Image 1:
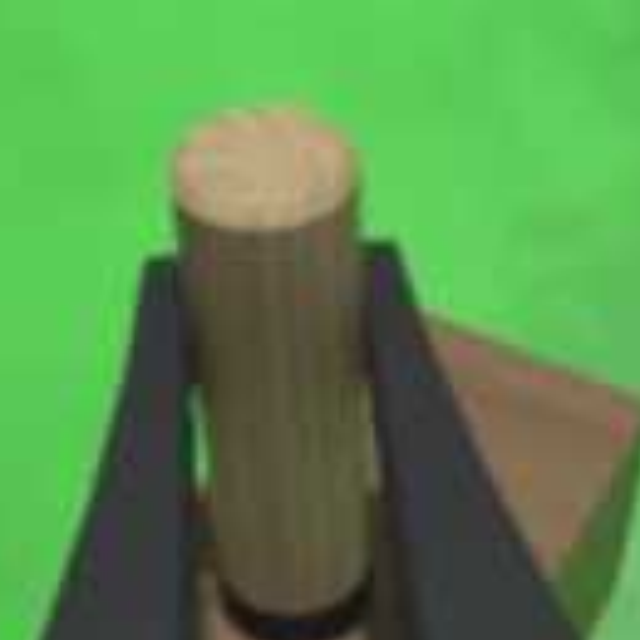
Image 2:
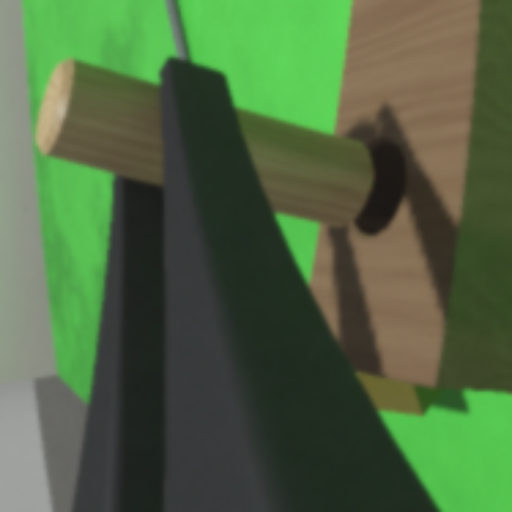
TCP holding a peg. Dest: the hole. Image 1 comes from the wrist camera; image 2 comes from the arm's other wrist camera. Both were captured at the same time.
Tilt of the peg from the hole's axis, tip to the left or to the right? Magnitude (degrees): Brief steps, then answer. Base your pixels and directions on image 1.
Tip at (294, 560)
50 mm back along its center line: (263, 162)
If it were straight, that would be at (269, 164)
The difference has a component of 5.1 px to the left
At about 13.57 px/mm, that's 5.1 / 13.57 = 0.4 mm
Its tail end leans asin(0.4 / 50) = 0° that way
Answer: 0°
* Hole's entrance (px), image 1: (295, 581)
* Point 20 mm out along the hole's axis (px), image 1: (287, 457)
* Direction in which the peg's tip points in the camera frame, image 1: [0.04, 0.78, 0.62]
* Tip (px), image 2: (351, 185)
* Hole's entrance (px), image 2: (374, 188)
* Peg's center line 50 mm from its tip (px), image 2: (55, 105)
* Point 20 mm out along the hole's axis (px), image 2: (270, 161)
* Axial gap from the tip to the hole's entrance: 4.8 mm
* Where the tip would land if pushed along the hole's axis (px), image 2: (374, 191)
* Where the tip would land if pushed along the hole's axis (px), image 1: (295, 587)
